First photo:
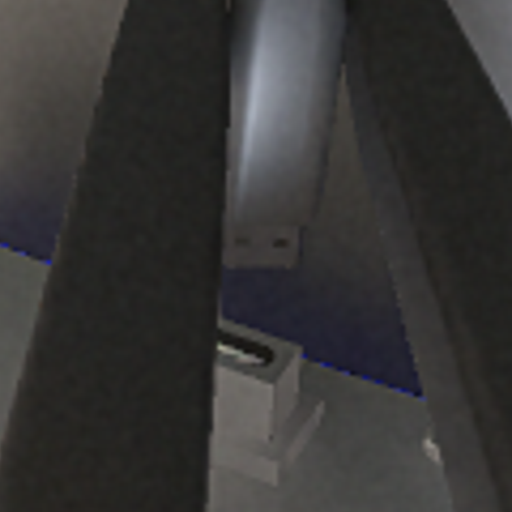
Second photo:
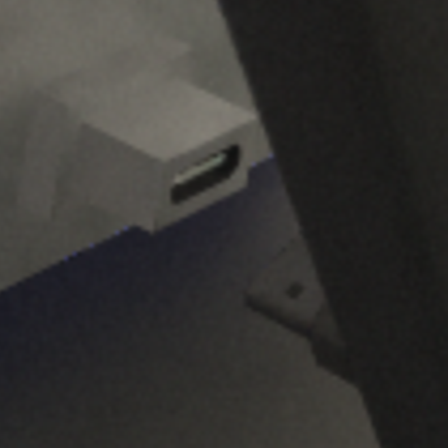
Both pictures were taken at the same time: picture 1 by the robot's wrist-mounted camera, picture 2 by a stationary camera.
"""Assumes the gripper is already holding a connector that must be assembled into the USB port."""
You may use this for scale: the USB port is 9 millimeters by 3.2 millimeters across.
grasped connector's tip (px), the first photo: x=257, y=260
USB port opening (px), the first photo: x=231, y=345
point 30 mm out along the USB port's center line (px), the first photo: x=245, y=86
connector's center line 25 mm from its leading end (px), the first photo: x=285, y=41
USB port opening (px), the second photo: x=206, y=174
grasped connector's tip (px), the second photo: x=277, y=265
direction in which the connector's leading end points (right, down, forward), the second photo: [-0.63, -0.40, 0.67]
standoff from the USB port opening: 8 mm
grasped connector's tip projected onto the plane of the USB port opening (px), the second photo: x=195, y=225
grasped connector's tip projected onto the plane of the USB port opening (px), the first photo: x=253, y=319

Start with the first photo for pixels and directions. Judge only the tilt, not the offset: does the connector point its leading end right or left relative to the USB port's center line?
left

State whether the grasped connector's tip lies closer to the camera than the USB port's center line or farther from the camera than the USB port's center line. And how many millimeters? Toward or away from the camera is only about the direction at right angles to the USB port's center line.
farther, 4 mm

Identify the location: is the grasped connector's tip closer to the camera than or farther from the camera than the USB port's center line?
farther

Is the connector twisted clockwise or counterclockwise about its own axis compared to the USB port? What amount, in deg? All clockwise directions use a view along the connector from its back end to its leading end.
counterclockwise, 29°
